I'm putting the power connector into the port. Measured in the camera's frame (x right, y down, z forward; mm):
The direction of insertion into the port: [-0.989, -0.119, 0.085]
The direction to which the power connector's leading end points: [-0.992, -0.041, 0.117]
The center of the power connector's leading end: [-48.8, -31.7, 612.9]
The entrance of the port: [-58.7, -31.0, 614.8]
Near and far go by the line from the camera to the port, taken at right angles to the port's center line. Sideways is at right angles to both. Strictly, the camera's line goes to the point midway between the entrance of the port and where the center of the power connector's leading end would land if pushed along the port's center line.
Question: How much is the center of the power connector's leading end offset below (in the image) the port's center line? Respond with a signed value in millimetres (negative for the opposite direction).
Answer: -1.9
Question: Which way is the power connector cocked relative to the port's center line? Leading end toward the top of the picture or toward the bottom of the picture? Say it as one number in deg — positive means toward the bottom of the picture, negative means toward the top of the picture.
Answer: 5
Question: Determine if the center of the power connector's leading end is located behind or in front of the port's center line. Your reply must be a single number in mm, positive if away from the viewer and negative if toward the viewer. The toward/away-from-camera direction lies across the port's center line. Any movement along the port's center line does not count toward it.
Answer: -1.0
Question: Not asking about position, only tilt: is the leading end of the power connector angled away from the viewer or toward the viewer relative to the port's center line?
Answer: away
